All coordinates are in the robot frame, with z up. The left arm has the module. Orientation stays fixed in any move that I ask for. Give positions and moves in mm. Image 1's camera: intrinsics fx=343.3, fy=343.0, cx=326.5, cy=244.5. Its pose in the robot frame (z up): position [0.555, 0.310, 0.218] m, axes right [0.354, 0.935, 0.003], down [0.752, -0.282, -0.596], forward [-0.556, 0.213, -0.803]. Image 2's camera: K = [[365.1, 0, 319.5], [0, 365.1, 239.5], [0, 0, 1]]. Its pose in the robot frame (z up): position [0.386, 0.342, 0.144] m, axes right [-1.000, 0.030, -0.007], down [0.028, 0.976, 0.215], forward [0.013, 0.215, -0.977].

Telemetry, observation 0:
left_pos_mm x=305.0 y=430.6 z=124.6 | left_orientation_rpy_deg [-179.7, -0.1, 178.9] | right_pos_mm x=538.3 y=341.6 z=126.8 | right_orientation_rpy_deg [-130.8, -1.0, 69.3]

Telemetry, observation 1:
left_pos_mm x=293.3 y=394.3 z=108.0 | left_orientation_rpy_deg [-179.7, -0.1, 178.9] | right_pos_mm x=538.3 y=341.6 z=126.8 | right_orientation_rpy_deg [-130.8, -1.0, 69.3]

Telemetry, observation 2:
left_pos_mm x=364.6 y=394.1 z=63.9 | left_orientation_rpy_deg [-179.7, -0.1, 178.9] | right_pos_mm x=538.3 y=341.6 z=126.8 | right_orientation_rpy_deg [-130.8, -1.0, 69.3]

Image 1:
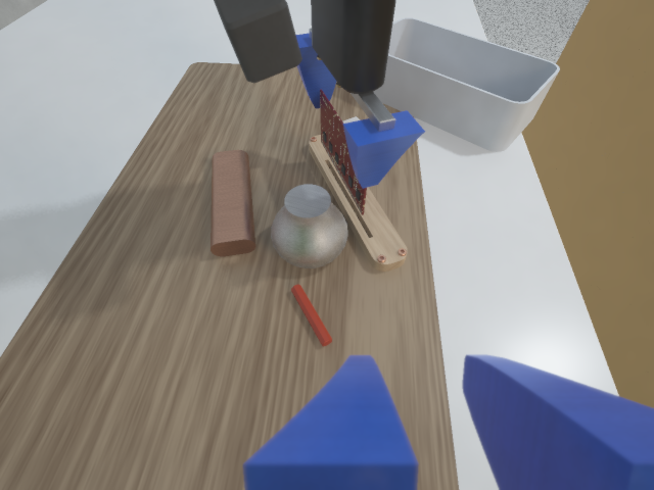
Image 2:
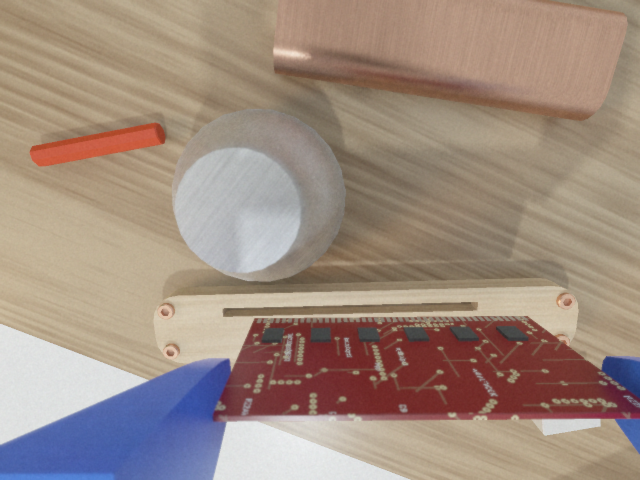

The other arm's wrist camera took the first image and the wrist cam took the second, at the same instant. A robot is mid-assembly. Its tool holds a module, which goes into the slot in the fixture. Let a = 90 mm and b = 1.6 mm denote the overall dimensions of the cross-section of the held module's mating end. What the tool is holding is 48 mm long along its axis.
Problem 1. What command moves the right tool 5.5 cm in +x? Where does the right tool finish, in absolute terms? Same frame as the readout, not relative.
x=593.3 y=341.6 z=126.8
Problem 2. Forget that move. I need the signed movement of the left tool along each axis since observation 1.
x=71.3 y=-0.2 z=-44.1
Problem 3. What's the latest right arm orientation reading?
[-130.8, -1.0, 69.3]
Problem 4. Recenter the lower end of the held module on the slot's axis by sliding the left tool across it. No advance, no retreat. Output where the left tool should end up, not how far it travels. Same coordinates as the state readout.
x=377.3 y=394.8 z=63.9
